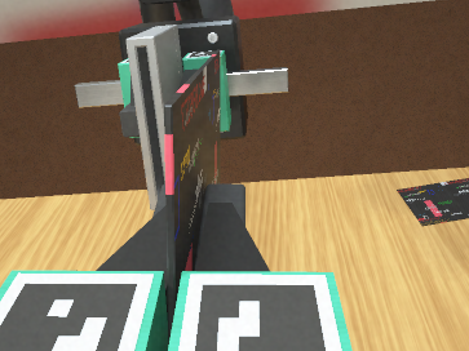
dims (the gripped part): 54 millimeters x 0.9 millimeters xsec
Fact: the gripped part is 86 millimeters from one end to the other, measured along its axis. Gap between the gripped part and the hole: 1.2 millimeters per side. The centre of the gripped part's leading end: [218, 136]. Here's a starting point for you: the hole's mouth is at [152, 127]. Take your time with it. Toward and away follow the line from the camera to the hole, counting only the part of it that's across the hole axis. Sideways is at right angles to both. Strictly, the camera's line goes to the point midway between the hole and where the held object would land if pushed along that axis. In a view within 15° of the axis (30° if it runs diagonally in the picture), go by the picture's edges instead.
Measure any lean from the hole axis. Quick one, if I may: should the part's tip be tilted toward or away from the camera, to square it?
Toward
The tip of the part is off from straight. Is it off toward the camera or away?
away
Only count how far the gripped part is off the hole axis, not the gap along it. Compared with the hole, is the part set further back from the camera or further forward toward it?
Further forward
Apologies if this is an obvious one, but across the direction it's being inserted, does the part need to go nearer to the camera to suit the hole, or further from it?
further
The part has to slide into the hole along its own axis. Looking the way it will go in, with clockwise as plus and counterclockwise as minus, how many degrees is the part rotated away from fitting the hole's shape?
+5.3°
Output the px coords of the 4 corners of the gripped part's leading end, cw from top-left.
[217, 54], [220, 54], [220, 214], [217, 214]
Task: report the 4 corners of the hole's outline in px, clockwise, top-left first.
[136, 47], [145, 46], [166, 201], [157, 202]
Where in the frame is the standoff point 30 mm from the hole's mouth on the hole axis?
[127, 162]
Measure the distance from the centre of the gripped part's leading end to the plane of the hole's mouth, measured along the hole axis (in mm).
15
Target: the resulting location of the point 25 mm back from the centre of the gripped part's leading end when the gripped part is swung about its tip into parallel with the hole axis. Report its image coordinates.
[211, 170]
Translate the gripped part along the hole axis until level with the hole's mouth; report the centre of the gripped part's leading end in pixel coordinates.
[222, 121]
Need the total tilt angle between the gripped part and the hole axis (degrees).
4.7
